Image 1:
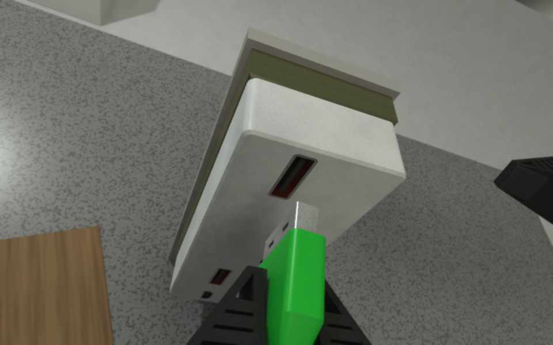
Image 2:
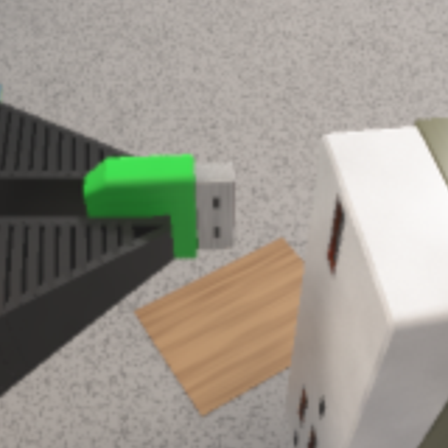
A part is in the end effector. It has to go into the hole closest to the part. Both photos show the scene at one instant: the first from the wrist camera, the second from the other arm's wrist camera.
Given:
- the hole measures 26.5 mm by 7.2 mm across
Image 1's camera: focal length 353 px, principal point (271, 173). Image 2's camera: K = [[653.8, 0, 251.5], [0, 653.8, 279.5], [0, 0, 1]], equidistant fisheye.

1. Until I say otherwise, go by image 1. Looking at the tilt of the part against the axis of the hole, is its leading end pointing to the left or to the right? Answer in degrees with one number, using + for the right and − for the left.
5.0
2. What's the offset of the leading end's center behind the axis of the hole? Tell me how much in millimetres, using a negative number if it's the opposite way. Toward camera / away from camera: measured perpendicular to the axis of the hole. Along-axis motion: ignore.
-13
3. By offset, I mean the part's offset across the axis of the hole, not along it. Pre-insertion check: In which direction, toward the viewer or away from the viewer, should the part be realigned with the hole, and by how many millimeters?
Away from the viewer, 13 mm
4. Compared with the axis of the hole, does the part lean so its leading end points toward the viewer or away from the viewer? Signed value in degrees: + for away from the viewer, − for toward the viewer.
3.1
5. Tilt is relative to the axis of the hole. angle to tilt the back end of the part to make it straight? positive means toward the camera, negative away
-3.1°
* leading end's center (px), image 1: (290, 225)
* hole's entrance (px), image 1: (291, 178)
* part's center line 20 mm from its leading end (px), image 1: (283, 288)
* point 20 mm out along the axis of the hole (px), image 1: (291, 224)
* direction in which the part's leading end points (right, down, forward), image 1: [0.12, -0.75, 0.64]
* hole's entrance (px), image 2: (335, 238)
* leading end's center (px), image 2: (234, 207)
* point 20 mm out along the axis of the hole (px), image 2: (264, 247)
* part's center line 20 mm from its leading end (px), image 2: (157, 210)
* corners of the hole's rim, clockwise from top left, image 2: (337, 196), (345, 216), (333, 276), (327, 257)
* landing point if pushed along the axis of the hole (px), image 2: (335, 195)
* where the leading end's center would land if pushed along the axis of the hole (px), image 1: (290, 157)
